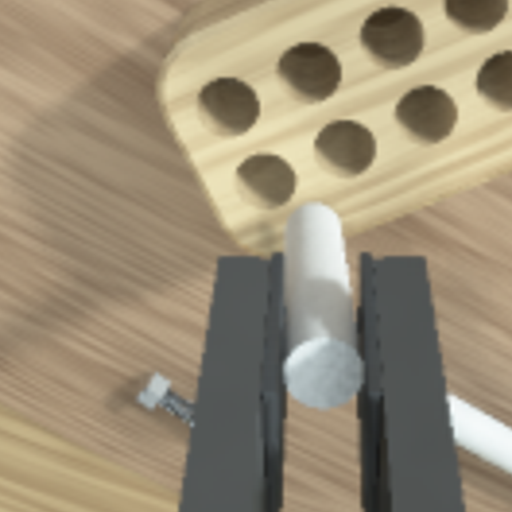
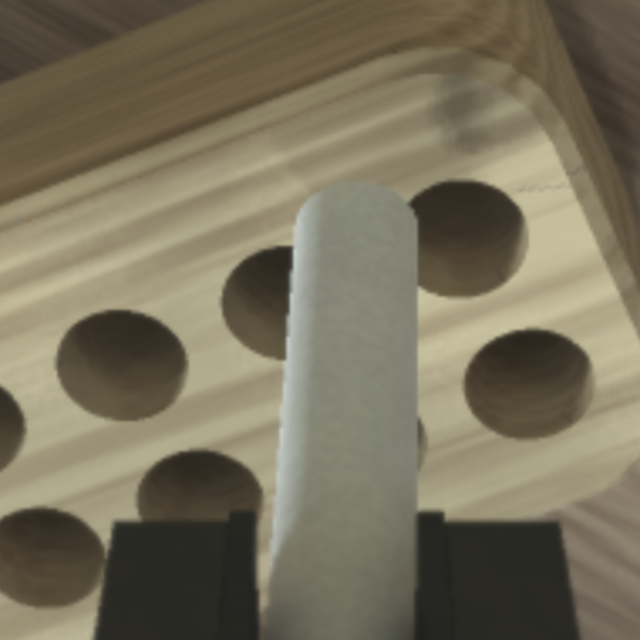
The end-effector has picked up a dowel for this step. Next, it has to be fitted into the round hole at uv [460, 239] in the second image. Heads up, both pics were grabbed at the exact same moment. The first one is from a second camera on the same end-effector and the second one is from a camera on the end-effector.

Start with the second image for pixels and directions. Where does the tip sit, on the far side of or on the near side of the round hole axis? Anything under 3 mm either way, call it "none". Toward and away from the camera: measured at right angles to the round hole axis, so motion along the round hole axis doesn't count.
near side
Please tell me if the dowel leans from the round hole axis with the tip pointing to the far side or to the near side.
near side
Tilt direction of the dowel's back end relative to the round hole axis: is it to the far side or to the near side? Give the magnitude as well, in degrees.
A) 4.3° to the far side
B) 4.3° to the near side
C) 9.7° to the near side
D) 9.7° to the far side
D
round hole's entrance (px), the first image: (265, 181)
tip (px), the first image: (312, 229)
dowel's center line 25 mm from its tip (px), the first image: (316, 279)
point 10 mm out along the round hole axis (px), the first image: (262, 206)
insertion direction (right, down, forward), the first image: [-0.01, -0.31, 0.95]
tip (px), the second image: (356, 229)
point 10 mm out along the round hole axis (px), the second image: (466, 303)
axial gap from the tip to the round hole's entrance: 8.1 mm
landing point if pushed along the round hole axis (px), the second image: (356, 180)
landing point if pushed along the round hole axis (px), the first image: (312, 208)
